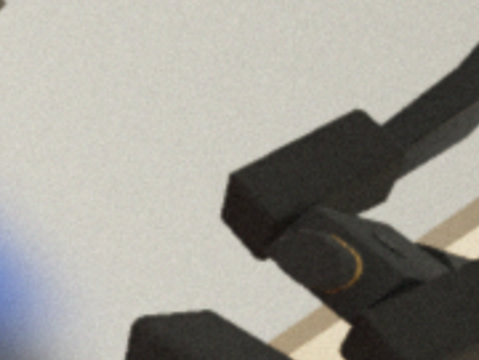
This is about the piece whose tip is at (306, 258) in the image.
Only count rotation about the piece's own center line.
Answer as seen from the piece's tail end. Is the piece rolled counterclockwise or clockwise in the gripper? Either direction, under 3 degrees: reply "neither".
clockwise
